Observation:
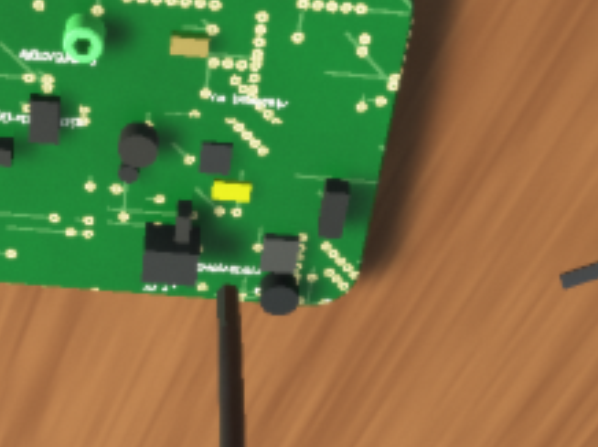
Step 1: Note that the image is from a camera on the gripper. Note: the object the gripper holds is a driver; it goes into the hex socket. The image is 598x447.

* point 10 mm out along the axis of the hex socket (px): (78, 80)
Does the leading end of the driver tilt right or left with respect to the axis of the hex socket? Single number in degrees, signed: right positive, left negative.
-1
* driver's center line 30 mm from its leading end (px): (232, 430)
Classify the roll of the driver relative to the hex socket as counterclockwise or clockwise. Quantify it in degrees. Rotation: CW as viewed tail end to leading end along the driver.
Unclear from this view: probably between 27 deg clockwise and 10 deg counterclockwise. I'd look again from closer, or from another side.
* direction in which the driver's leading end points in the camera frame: [-0.03, -0.65, 0.76]
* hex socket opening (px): (83, 46)
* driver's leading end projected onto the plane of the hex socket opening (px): (230, 81)
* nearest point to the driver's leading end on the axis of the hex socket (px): (54, 255)
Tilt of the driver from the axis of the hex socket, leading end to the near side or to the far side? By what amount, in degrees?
far side, 4 deg
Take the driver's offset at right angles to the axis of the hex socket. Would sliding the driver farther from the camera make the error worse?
Yes
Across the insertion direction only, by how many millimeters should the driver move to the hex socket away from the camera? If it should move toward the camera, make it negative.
-4.3 mm
